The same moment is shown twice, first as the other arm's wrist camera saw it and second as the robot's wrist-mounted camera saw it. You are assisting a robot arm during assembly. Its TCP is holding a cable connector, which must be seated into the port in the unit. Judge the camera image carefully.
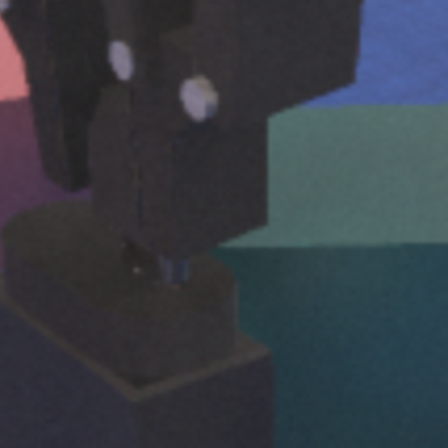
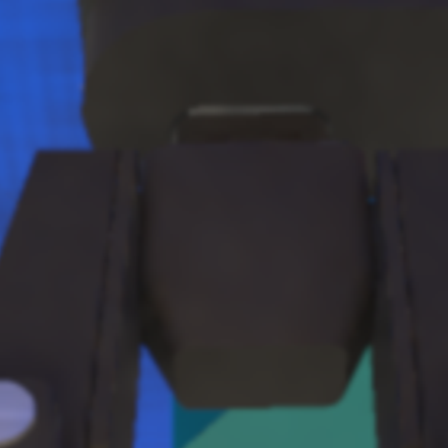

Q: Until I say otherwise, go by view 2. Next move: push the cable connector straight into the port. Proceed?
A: Yes. It's lined up and straight, so guide it straight in.
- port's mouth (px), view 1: (157, 269)
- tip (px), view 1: (156, 268)
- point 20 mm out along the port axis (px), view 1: (151, 128)
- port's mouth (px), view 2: (250, 131)
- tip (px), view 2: (251, 131)
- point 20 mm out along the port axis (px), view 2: (257, 327)
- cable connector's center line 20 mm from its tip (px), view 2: (258, 327)
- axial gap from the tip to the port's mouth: 0 mm
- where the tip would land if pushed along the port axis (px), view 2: (251, 130)
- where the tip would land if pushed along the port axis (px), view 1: (156, 269)
